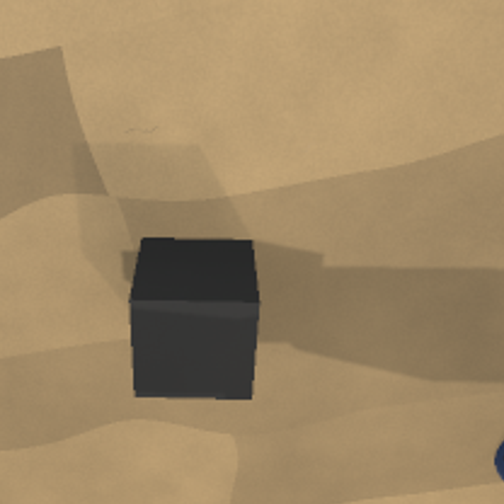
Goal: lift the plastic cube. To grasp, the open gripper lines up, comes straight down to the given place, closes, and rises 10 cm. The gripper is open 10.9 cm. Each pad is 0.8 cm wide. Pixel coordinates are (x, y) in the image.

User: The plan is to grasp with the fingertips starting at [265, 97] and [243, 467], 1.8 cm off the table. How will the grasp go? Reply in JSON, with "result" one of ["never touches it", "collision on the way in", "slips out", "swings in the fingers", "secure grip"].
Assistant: {"result": "secure grip"}
